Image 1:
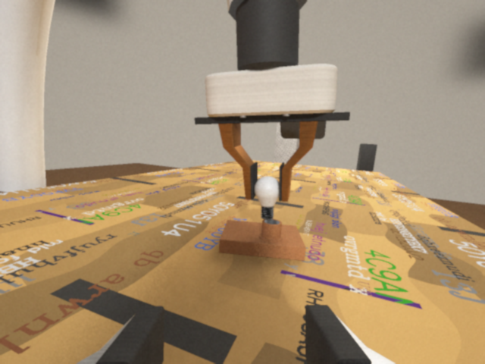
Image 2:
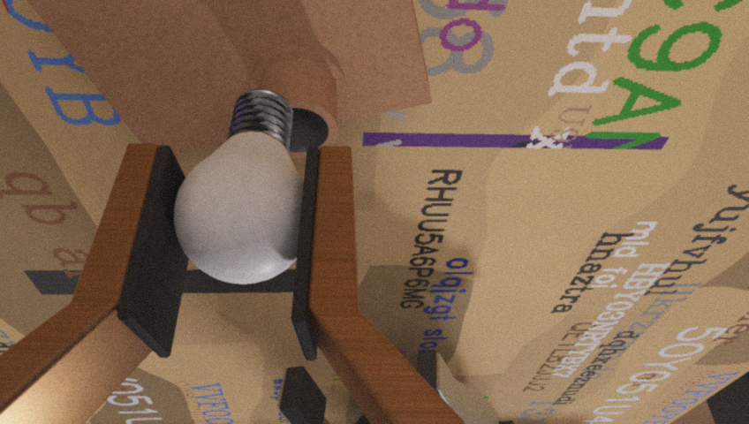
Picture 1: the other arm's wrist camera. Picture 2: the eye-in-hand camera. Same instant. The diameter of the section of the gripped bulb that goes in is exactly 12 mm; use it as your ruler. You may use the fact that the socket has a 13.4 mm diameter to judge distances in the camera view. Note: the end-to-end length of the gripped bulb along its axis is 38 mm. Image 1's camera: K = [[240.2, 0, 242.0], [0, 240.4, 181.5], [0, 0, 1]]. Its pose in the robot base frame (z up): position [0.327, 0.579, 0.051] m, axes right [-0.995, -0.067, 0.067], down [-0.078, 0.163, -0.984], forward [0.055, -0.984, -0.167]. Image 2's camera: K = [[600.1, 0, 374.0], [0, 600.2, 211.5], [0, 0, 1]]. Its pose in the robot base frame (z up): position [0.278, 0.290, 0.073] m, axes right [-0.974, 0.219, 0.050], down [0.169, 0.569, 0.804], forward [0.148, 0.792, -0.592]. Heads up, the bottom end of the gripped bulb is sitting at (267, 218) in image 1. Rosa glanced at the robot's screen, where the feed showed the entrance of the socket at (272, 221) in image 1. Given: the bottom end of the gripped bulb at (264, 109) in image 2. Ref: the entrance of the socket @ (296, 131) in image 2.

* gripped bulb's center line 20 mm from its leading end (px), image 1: (267, 196)
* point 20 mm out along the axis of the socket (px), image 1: (274, 199)
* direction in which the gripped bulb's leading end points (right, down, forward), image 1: [0.00, 0.99, 0.15]
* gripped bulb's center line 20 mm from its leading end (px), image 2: (250, 187)
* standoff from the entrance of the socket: 0.5 mm
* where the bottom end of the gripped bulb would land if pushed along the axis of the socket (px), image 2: (264, 107)
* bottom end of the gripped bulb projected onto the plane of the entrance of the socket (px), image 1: (267, 218)
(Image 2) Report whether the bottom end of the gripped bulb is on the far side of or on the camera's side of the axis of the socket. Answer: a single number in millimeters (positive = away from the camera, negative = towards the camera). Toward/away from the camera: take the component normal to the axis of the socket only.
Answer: -6.0
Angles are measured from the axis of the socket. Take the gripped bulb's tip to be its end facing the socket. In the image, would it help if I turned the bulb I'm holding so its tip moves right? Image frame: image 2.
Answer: No
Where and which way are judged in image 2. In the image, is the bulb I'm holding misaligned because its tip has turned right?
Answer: Yes
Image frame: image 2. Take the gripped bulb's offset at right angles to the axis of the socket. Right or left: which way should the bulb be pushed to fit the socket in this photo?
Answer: It should be pushed to the right.
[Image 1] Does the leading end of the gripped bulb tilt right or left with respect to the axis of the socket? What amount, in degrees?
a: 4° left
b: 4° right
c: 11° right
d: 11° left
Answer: b
